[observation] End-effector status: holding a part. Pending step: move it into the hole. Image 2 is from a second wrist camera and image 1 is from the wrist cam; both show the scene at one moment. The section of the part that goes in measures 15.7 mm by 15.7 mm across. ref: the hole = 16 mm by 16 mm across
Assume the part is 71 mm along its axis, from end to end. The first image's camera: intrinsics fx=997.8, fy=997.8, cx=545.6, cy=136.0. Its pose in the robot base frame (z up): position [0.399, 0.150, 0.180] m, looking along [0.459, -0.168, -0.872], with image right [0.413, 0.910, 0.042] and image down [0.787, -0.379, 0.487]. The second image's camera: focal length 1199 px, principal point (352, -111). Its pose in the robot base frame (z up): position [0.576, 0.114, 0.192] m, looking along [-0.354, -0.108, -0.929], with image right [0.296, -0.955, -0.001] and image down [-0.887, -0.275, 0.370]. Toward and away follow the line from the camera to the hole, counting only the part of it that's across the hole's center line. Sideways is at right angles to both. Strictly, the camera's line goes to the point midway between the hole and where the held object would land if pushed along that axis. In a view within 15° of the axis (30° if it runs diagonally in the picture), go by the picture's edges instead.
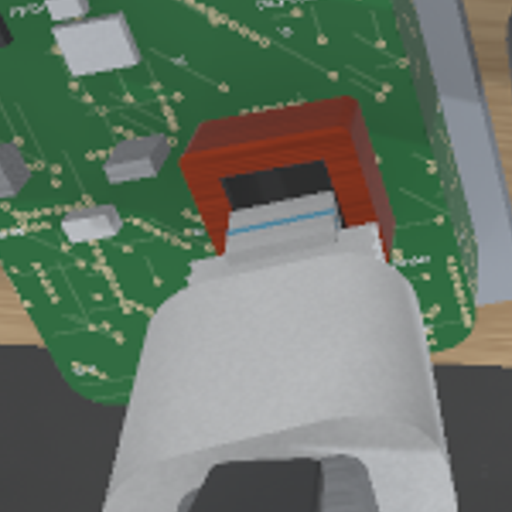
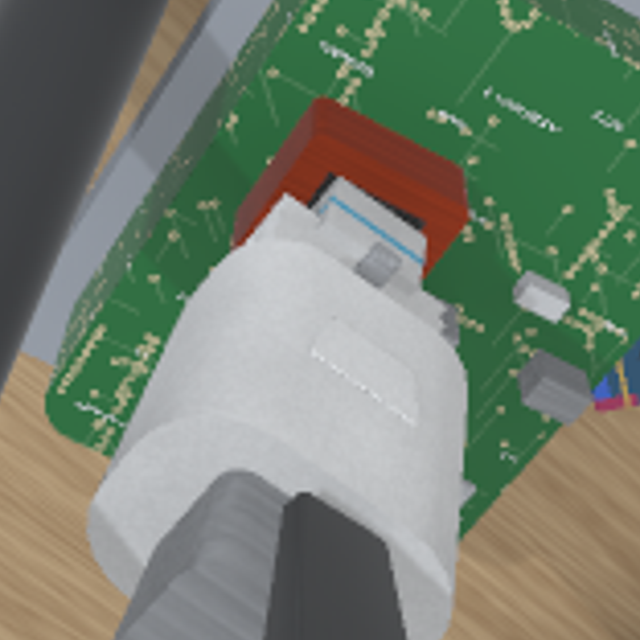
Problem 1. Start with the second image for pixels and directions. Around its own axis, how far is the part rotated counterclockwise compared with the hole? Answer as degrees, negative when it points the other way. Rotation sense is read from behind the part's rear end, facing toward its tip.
-4

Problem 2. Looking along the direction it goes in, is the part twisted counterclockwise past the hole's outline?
No.

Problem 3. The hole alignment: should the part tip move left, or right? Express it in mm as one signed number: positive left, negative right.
0.6

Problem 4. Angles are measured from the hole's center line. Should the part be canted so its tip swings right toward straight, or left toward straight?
Left

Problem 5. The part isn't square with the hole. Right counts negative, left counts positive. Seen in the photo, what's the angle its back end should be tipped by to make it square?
-8°

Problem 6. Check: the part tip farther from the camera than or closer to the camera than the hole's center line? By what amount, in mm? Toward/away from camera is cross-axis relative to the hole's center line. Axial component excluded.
closer, 2.8 mm

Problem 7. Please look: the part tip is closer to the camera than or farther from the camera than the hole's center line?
closer

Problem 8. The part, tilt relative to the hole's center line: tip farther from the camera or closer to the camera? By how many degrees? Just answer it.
farther, 5°

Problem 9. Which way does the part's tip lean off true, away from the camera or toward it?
Away
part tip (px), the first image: (293, 240)
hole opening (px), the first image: (287, 212)
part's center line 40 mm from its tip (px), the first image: (289, 413)
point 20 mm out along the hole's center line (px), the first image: (262, 289)
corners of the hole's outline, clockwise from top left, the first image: (223, 180), (321, 162), (349, 244), (255, 260)
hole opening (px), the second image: (348, 237)
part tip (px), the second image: (352, 240)
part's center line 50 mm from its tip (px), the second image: (283, 503)
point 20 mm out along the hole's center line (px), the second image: (348, 332)
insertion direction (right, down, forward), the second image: [0.00, -0.37, 0.93]
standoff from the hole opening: 4.2 mm
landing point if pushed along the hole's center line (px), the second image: (353, 222)
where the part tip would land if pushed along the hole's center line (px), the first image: (298, 225)

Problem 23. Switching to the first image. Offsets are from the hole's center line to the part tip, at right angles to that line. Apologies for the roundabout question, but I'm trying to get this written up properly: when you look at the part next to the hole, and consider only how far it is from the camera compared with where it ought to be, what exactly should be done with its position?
Move it closer to the camera
